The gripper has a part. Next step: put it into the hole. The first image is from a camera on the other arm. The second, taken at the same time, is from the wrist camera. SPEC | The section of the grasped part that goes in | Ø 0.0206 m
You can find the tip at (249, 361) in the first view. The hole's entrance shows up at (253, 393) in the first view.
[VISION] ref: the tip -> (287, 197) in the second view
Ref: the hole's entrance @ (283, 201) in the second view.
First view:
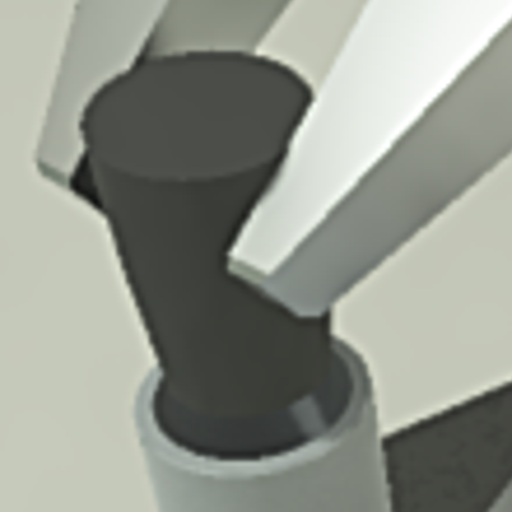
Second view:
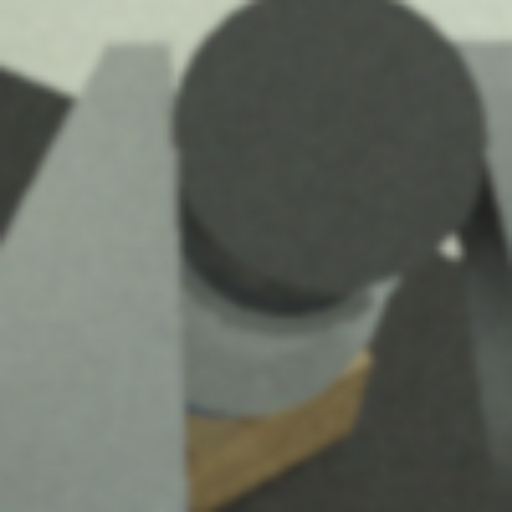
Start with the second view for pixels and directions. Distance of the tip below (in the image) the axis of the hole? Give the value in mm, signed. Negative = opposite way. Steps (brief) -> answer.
Tip at (287, 197), hole at (283, 201)
Gap along the axis ≈ 4.4 mm
Pushed straight in, it lands at (283, 204)
Its miss has a component of 2.5 px down in the image
Scale that way ≈ 10.77 px/mm
Offset = 2.5 / 10.77 = 0.2 mm
So: 0.2

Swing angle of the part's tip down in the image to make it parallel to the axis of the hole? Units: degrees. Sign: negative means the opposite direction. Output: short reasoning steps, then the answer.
Tip at (287, 197)
30 mm back along its center line: (325, 137)
If it were straight, that would be at (325, 137)
The difference has a component of 0.0 px up in the image
At about 13.94 px/mm, that's 0.0 / 13.94 = 0.0 mm
Its rear end leans asin(0.0 / 30) = 0° that way
So: 0
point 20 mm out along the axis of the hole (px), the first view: (224, 247)
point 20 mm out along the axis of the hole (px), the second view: (304, 167)
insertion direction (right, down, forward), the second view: [0.06, 0.23, 0.97]
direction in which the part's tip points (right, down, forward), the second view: [0.06, 0.23, 0.97]
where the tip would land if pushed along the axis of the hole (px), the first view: (255, 392)

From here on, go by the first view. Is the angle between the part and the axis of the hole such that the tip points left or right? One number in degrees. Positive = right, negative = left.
0

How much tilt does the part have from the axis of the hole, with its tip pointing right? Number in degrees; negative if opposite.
0

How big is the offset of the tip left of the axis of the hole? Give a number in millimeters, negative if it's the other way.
-0.2

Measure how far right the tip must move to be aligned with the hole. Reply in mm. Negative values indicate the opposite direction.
-0.2
